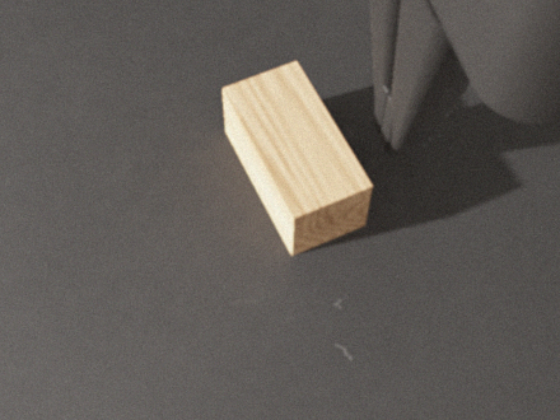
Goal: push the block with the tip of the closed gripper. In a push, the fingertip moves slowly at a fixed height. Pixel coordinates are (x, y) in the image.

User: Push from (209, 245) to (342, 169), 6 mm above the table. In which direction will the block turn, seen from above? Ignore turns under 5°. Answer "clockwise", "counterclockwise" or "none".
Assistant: counterclockwise
